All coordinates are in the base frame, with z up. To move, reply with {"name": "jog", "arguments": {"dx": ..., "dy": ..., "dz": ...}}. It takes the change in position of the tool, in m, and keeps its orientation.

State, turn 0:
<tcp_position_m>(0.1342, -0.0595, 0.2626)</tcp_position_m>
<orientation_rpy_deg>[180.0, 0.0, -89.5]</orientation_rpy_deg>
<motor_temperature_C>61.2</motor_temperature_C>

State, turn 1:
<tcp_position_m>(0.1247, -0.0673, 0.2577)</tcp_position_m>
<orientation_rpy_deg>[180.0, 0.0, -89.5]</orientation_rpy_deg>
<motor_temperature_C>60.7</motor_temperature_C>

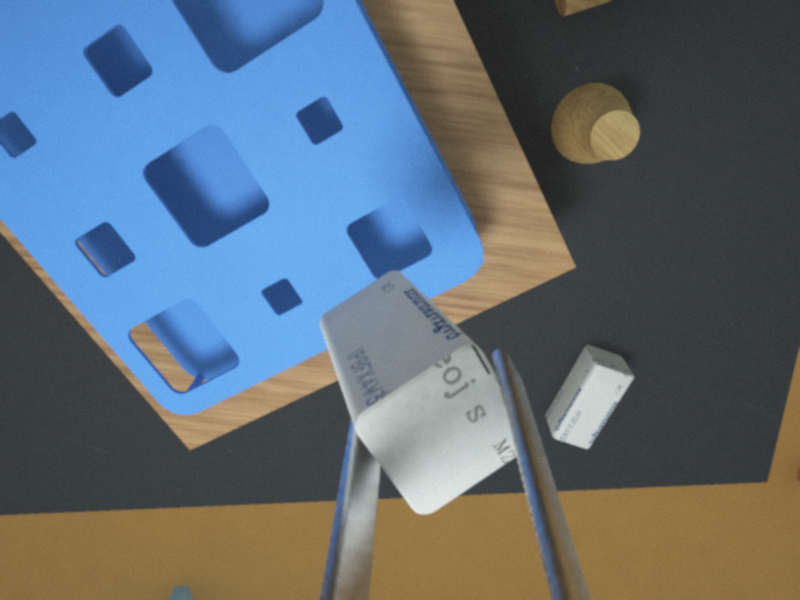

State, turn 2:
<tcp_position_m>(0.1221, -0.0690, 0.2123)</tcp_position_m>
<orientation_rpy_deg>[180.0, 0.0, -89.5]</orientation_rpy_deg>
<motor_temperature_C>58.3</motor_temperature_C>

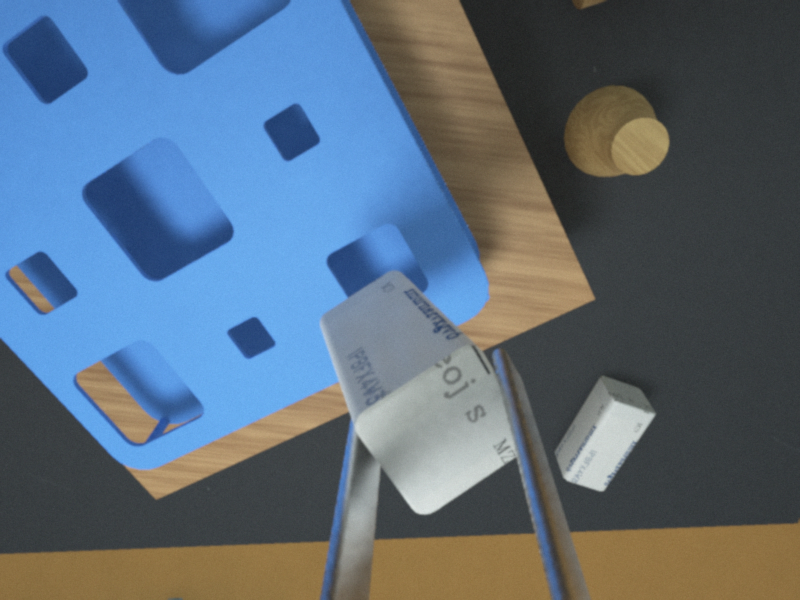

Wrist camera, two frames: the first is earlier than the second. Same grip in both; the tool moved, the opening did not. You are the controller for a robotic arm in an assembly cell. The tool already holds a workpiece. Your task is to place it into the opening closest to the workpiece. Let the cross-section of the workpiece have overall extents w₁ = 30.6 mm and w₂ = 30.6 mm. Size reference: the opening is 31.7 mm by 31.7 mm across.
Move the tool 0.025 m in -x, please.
{"name": "jog", "arguments": {"dx": -0.0250, "dy": 0.0000, "dz": 0.0000}}
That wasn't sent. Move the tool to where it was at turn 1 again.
{"name": "jog", "arguments": {"dx": 0.0026, "dy": 0.0017, "dz": 0.0454}}
